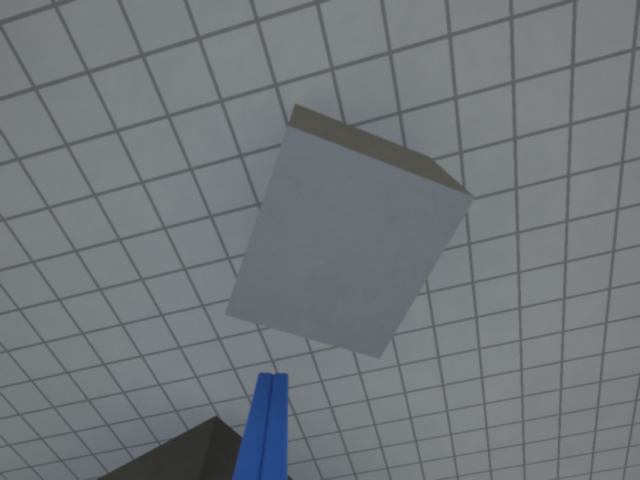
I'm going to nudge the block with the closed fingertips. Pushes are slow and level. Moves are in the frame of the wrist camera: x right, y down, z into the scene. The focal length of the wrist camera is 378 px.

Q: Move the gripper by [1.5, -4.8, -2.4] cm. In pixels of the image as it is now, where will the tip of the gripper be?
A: [318, 248]

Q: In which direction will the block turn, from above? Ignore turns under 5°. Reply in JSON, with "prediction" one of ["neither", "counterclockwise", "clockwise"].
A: {"prediction": "neither"}
